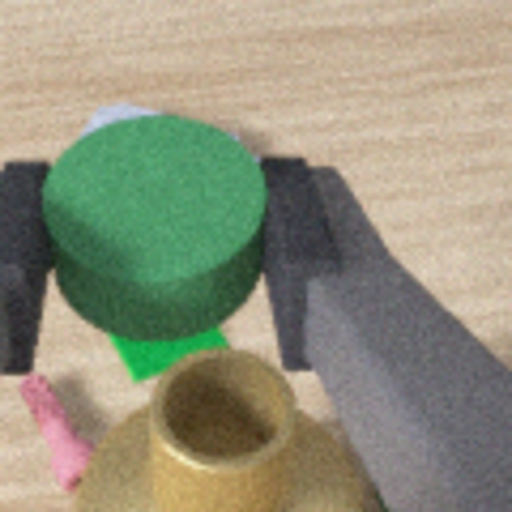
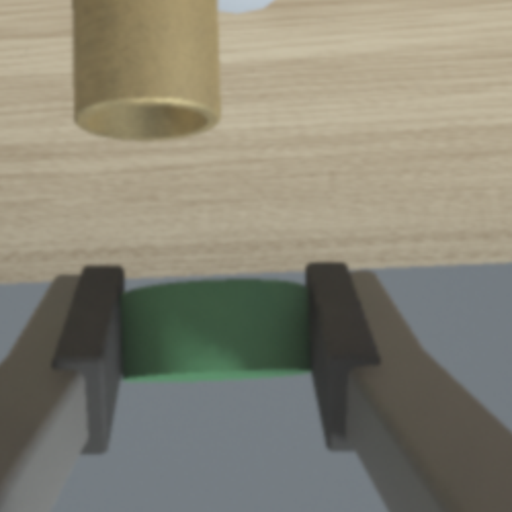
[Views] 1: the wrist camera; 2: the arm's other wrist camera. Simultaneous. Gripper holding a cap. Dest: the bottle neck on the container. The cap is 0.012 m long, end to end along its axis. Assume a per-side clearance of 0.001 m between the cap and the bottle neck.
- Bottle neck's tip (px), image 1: (223, 406)
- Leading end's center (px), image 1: (157, 257)
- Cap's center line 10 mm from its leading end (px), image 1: (154, 202)
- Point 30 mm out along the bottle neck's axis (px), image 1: (228, 261)
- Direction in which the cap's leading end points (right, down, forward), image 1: [0.04, 0.66, 0.75]
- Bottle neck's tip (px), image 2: (147, 122)
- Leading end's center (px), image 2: (213, 291)
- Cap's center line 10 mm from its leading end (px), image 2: (216, 365)
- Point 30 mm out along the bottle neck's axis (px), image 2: (152, 350)
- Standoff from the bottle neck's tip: 21.7 mm
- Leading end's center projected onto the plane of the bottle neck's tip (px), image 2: (209, 136)
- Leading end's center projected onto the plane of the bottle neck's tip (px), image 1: (161, 359)
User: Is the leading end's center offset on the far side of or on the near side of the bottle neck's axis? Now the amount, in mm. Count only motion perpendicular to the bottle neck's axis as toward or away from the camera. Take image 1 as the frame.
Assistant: Far side, 7.5 mm
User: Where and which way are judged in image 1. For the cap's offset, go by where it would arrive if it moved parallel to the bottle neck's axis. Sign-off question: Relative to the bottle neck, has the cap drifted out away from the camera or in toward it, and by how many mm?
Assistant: Out away from the camera, 7.5 mm
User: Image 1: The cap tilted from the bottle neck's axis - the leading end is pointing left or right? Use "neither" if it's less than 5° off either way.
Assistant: neither
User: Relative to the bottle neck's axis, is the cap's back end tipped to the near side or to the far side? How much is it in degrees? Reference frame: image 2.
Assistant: Near side, 0.1°
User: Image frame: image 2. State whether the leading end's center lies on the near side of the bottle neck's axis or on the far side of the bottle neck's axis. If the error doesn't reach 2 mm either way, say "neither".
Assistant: Far side
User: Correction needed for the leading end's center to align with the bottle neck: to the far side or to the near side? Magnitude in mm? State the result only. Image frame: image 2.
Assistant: Near side, 7.5 mm
